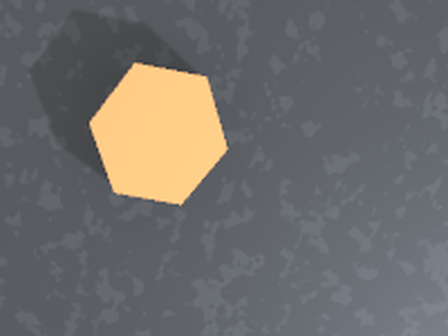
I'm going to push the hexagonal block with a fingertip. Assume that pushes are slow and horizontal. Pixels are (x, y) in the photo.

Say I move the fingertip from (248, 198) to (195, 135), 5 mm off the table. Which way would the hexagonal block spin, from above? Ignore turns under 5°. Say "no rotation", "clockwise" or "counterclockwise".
counterclockwise
